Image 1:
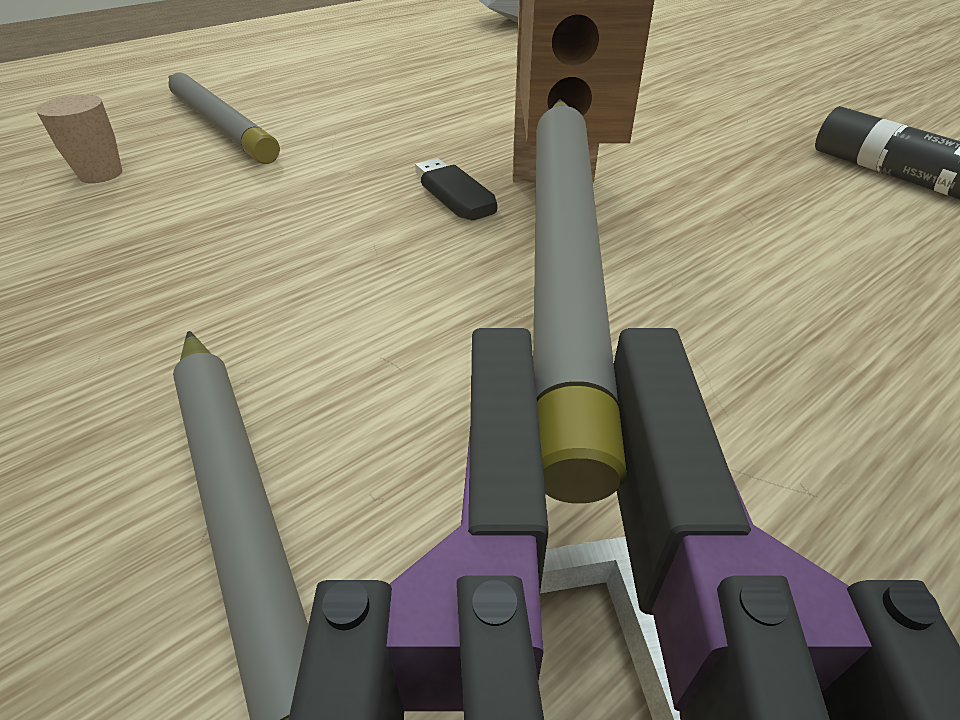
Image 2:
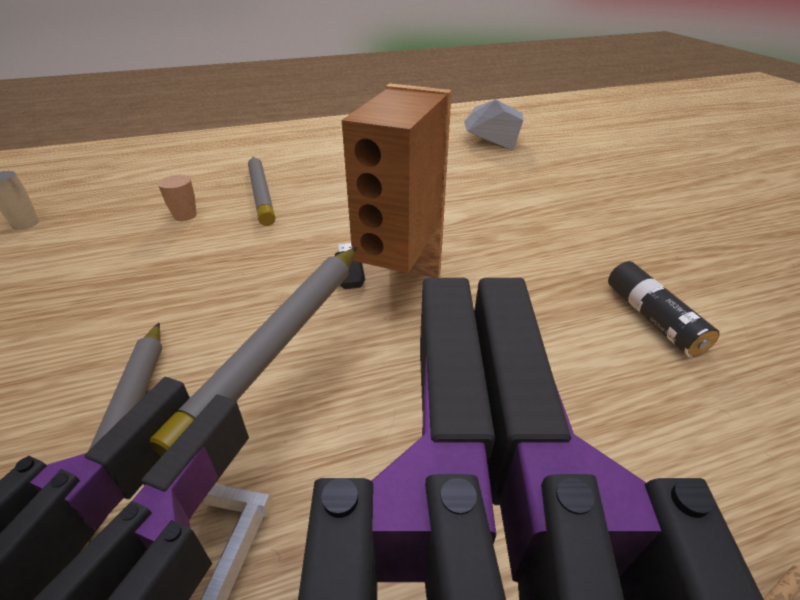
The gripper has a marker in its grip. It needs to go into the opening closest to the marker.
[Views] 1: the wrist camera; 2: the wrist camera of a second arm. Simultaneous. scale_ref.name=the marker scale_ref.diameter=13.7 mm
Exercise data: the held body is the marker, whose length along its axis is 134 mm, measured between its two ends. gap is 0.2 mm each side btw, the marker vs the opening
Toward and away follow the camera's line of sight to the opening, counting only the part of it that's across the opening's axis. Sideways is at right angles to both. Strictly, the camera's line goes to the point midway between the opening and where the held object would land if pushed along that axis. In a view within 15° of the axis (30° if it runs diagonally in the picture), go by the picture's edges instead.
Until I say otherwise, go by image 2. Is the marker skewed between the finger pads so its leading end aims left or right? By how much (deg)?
right, 4°
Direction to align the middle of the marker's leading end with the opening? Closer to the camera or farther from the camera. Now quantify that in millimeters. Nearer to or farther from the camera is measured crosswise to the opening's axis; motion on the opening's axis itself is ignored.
0 mm
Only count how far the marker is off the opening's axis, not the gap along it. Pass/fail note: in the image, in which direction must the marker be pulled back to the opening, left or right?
Right
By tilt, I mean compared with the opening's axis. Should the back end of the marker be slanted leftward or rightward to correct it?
It should be slanted rightward.
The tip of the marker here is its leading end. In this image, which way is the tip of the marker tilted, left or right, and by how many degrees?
Right, 2 degrees
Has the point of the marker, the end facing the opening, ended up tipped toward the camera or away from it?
Toward the camera
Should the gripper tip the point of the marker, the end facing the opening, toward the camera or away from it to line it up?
Away from it
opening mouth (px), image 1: (569,100)
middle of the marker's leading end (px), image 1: (559,101)
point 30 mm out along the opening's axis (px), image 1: (581,138)
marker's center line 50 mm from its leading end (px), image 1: (564,185)
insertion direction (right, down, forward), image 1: [0.00, -0.68, 0.74]
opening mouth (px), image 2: (371,244)
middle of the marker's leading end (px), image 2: (355,247)
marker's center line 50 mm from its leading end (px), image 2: (302,304)
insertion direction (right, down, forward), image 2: [0.36, -0.58, 0.72]
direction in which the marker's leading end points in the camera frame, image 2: [0.43, -0.60, 0.67]
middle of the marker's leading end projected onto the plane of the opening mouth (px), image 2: (364,237)
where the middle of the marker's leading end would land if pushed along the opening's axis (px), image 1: (556,89)
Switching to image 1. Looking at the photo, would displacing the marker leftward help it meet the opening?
No
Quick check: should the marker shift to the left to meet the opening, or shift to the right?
It should shift to the right.
